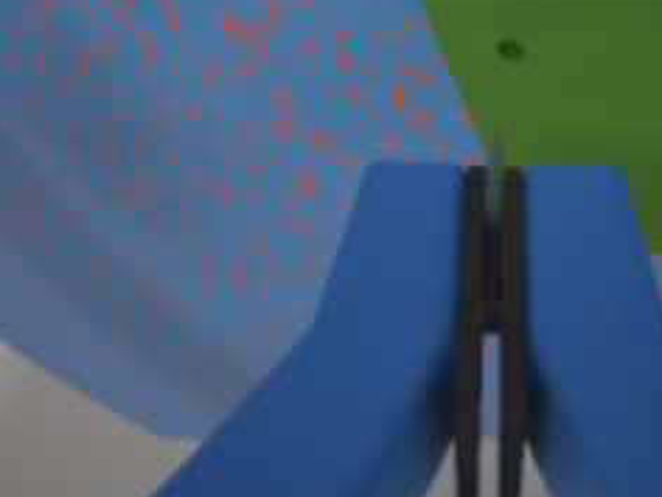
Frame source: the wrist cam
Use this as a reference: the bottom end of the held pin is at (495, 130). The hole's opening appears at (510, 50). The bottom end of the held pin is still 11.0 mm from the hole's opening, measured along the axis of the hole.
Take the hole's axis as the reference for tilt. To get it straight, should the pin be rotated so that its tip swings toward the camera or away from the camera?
Toward the camera
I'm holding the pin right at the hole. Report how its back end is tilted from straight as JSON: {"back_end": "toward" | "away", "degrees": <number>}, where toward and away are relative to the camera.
{"back_end": "toward", "degrees": 19}
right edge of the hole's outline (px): (525, 55)
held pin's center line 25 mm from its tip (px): (492, 309)
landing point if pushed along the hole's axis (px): (520, 54)
